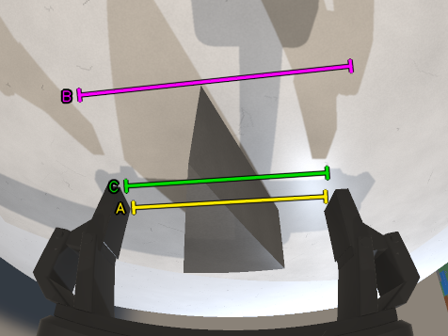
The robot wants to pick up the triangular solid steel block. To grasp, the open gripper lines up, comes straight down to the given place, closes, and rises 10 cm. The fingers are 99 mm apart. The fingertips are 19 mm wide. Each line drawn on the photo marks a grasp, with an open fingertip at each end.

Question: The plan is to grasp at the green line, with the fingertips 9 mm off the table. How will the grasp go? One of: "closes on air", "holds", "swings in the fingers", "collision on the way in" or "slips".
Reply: holds
